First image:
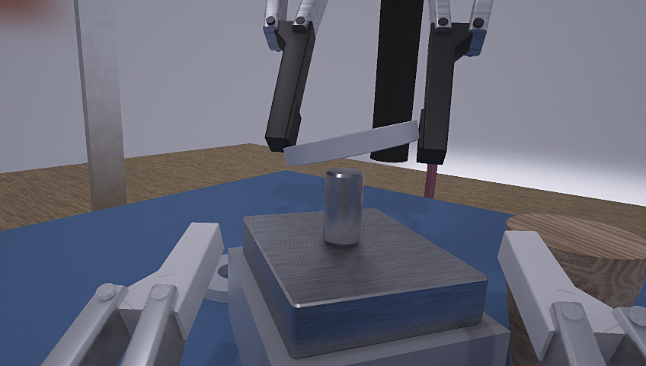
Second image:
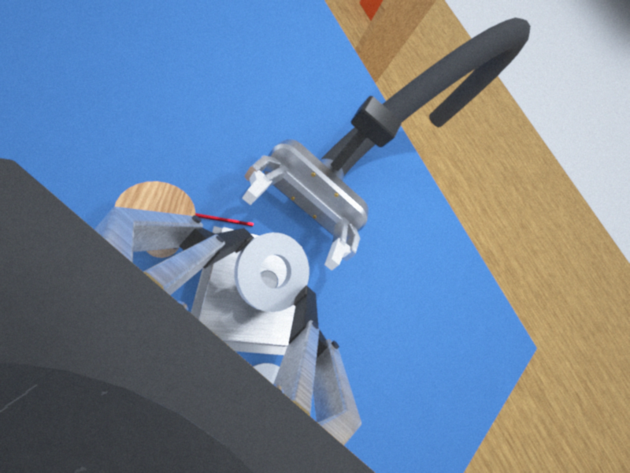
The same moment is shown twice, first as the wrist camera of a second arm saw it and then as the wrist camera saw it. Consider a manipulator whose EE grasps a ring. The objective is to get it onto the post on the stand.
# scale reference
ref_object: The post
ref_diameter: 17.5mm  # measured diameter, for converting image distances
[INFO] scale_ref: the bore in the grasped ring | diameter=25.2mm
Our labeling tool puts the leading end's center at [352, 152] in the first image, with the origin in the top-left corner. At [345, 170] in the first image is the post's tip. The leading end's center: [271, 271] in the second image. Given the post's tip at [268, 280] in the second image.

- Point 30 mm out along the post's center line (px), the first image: [349, 102]
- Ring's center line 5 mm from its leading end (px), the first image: [350, 140]
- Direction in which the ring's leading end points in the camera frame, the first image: [0.21, 0.97, 0.11]
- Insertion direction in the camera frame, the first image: [-0.04, 0.97, 0.23]
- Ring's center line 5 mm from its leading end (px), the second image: [274, 271]
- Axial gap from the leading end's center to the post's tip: 9.2 mm
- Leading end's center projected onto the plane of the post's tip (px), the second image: [268, 274]
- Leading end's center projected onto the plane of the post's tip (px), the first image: [351, 173]
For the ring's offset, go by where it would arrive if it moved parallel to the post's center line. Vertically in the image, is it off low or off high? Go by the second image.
High
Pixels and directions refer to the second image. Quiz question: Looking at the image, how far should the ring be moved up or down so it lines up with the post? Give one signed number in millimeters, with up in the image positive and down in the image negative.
-4.9 mm
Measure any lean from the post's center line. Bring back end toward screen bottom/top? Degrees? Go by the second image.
Toward screen top, 12.2°
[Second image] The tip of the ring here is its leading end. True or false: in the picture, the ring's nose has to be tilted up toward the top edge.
False
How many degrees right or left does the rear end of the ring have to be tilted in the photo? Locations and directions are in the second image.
10.1° left.
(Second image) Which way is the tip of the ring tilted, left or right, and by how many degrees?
Left, 10.1 degrees
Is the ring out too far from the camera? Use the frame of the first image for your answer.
No
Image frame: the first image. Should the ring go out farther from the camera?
Yes
